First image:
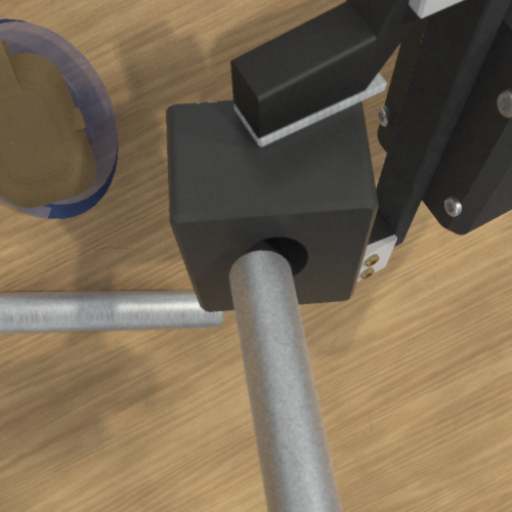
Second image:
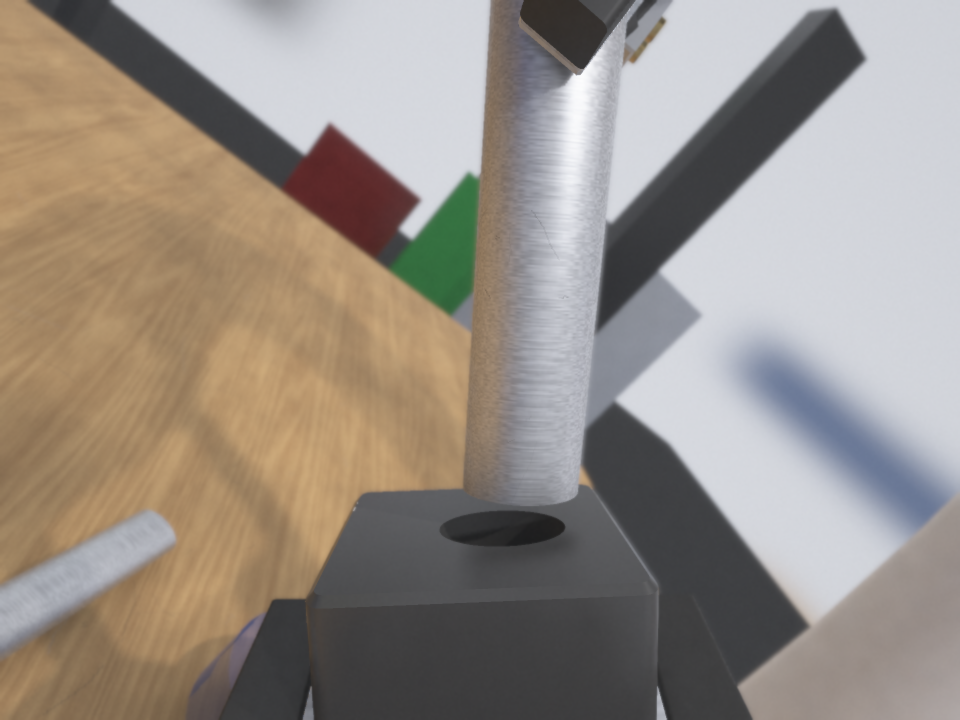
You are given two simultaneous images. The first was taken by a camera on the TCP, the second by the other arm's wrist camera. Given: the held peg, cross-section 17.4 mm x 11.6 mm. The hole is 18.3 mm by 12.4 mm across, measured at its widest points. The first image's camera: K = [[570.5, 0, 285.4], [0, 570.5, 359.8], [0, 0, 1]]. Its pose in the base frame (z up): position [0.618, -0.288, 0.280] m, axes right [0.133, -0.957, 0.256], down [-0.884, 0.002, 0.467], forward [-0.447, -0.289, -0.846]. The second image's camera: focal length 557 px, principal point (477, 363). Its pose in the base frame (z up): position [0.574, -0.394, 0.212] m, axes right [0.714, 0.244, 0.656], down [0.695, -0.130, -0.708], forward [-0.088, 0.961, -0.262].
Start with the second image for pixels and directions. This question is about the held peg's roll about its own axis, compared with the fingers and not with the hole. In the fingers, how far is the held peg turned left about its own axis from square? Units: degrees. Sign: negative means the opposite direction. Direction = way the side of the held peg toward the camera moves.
-1
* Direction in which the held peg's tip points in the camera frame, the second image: [-0.06, 0.98, 0.21]

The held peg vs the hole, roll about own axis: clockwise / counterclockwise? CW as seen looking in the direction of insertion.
Counterclockwise

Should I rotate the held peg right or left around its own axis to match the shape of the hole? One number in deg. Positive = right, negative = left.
-4
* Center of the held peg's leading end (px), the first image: (260, 276)

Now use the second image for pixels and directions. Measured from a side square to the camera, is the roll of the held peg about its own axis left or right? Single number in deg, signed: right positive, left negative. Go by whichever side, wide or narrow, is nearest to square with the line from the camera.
+12
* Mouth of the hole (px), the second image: (502, 527)

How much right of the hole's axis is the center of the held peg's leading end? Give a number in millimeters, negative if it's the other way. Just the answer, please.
+2.8

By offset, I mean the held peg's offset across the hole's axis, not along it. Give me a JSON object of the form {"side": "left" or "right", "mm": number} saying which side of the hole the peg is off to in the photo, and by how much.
{"side": "right", "mm": 2.8}
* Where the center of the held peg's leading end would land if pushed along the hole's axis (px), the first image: (258, 254)

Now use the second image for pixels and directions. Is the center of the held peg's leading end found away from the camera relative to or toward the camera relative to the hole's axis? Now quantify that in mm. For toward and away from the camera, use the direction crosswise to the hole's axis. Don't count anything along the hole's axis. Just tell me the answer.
Away, 3.5 mm
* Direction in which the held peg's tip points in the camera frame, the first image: [-0.18, -0.91, 0.37]
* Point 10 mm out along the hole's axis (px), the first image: (280, 308)
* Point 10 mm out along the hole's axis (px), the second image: (500, 460)

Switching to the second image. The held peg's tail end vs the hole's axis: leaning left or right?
Right
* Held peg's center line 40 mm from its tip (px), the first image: (300, 490)
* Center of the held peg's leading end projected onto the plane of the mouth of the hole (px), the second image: (520, 517)
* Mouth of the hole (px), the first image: (276, 260)
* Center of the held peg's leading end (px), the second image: (520, 488)

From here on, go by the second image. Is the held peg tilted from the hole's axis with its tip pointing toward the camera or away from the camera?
Away
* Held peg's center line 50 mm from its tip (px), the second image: (548, 133)
